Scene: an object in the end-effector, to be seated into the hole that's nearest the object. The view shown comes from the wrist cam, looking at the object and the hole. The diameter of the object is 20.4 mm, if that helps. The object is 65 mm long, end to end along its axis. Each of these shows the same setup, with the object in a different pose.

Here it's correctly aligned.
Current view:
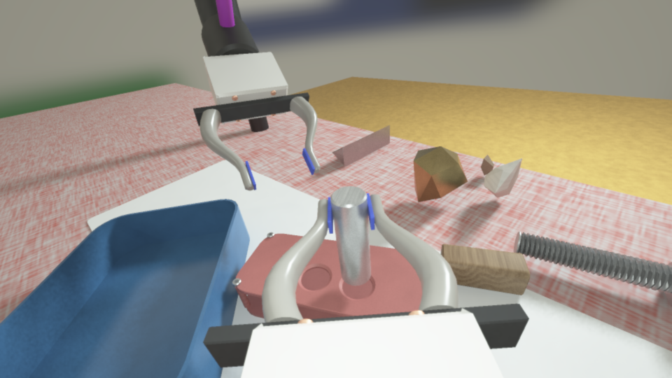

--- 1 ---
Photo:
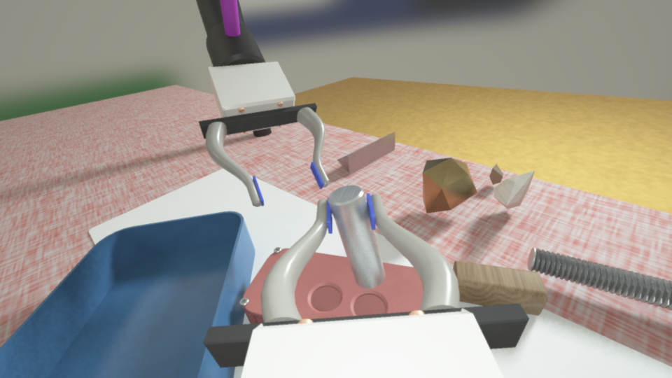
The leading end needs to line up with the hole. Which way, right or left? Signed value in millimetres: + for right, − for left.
-1.9

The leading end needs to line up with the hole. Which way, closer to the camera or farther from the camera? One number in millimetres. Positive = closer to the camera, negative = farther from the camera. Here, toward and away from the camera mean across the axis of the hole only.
6.8

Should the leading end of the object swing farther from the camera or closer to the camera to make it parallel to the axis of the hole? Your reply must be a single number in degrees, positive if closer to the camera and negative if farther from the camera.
-5

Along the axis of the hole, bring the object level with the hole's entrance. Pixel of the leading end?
(371, 296)

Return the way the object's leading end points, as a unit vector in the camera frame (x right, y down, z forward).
[0.27, 0.86, 0.44]

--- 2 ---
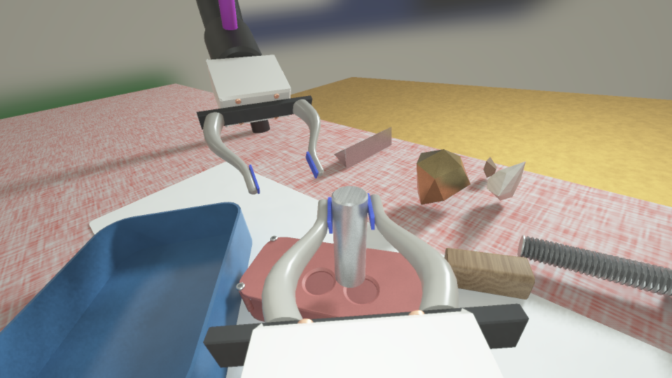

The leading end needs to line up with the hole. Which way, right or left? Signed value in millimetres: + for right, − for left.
7.0

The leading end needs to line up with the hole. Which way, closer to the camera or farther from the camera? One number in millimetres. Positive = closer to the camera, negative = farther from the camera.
0.2

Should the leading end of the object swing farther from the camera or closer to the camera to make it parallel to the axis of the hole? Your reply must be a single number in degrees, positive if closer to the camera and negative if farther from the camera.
-2

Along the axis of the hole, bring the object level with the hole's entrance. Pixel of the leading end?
(351, 289)

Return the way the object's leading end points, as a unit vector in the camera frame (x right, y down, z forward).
[0.03, 0.86, 0.50]

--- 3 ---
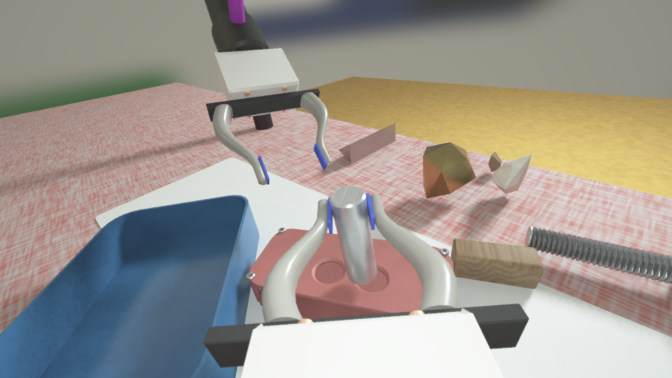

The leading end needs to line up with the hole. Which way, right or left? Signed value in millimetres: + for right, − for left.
6.1

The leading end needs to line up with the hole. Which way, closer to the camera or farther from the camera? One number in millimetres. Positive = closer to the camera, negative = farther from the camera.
-3.1

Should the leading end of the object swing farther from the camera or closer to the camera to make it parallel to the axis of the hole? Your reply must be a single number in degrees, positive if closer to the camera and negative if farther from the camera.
0

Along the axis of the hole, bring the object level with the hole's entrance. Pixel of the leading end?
(362, 281)

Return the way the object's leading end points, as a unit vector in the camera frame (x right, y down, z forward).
[0.18, 0.83, 0.53]

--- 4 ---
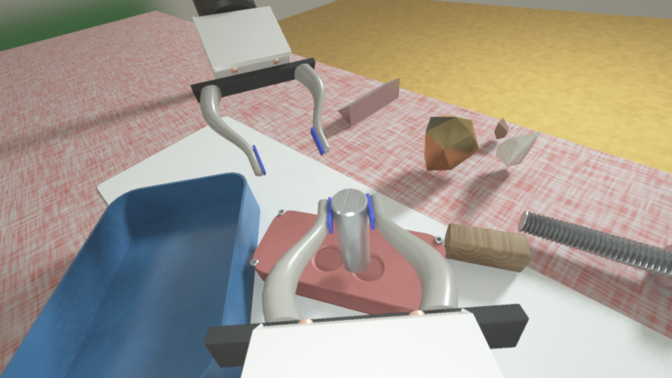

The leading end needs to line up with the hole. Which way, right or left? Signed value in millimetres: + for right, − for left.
8.0

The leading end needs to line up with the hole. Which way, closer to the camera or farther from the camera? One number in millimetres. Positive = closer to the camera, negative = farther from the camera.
-0.8

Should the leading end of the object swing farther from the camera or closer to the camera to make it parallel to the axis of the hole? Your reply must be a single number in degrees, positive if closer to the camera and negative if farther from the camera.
-1

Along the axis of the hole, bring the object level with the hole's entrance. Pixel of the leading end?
(356, 268)

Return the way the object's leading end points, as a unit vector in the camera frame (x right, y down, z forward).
[0.11, 0.70, 0.70]

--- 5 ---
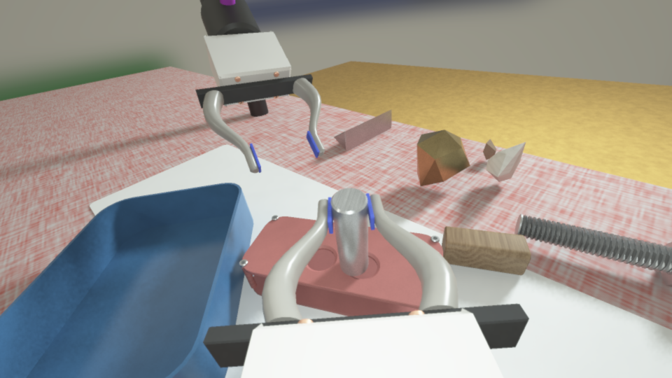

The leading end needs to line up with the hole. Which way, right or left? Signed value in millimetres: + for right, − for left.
5.7

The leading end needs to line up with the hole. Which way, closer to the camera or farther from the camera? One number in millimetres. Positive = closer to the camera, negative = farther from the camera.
-0.3

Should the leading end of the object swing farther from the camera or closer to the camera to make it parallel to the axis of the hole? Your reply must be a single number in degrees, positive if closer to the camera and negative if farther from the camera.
7

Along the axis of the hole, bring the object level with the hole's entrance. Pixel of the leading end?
(354, 265)

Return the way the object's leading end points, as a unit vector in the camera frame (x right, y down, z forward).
[0.09, 0.74, 0.67]

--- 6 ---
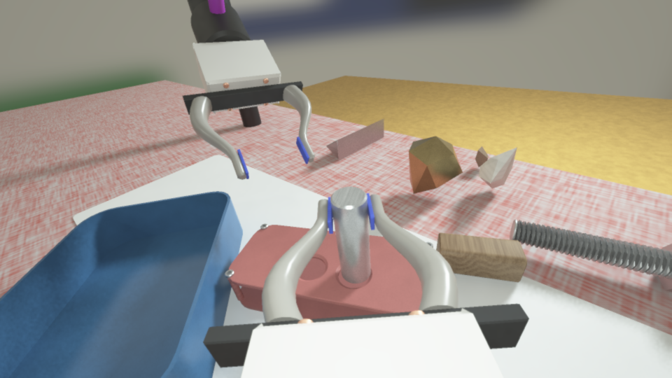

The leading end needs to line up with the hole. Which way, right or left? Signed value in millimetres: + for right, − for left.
-1.7

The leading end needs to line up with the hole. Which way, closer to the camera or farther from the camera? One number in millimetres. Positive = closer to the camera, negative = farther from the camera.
0.7

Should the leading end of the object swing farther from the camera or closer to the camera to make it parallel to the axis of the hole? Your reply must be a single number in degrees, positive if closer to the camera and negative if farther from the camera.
2

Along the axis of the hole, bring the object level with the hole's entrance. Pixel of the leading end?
(356, 272)

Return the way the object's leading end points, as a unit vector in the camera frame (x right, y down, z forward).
[0.11, 0.82, 0.56]
